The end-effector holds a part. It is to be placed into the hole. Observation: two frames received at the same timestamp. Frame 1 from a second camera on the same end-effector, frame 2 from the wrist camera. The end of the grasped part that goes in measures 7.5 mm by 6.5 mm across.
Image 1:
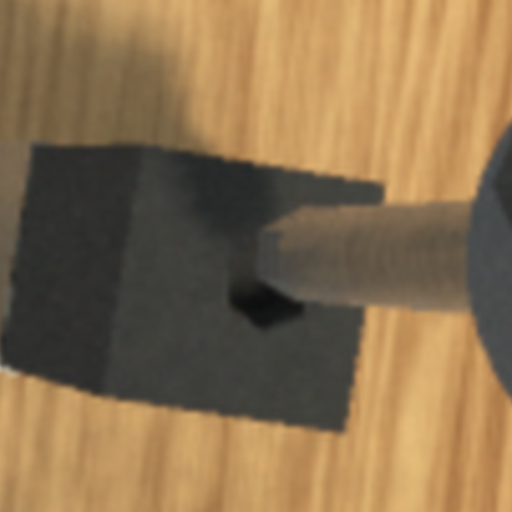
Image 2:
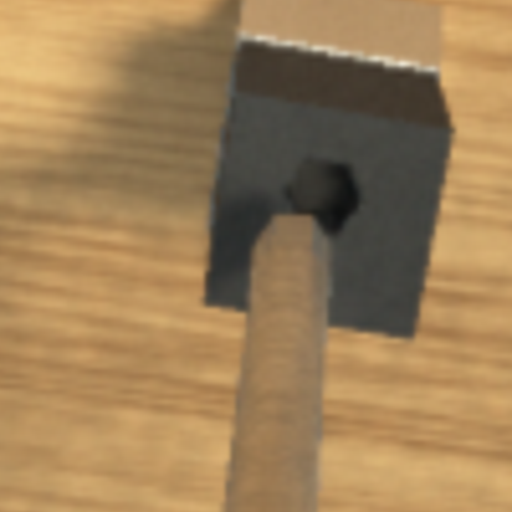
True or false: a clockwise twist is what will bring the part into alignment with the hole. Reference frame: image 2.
True

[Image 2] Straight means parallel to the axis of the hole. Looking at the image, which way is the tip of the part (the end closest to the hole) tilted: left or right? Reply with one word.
right

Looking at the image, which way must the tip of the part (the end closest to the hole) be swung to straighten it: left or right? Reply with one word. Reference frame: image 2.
left

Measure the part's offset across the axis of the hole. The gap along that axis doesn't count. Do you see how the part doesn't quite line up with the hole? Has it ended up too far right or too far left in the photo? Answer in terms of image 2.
It's ended up too far left.

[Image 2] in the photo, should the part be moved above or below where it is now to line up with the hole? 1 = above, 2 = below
1

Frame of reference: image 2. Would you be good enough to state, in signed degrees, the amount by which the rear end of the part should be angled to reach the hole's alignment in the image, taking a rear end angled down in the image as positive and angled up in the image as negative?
-7°

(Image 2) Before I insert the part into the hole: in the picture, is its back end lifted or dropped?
Dropped
